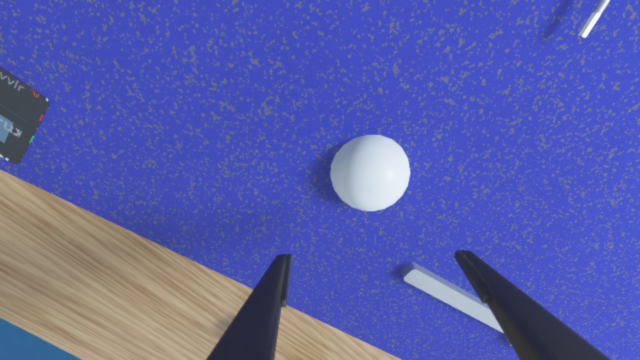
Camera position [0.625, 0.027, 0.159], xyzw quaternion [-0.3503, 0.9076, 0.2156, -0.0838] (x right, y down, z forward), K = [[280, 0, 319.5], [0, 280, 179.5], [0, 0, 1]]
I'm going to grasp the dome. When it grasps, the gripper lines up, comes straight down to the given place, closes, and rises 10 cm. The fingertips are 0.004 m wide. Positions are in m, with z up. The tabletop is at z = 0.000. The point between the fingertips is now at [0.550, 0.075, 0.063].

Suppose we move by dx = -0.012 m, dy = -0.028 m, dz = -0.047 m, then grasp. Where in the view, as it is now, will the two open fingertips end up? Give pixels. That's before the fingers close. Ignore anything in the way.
[346, 182] and [472, 179]

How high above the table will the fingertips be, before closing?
0.016 m

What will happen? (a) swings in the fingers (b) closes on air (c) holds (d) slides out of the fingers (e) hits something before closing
e

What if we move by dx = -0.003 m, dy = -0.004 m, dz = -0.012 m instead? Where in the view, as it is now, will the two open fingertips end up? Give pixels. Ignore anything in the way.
[305, 237] and [455, 233]

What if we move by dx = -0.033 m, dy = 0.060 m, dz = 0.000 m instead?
[269, 349] and [400, 347]

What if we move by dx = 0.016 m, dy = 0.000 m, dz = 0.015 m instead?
[255, 262] and [446, 258]

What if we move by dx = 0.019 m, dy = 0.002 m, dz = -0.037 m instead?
[268, 193] and [400, 190]

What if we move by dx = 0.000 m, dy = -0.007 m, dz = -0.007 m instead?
[302, 237] and [459, 233]

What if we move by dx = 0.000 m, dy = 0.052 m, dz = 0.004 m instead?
[224, 321] and [369, 318]
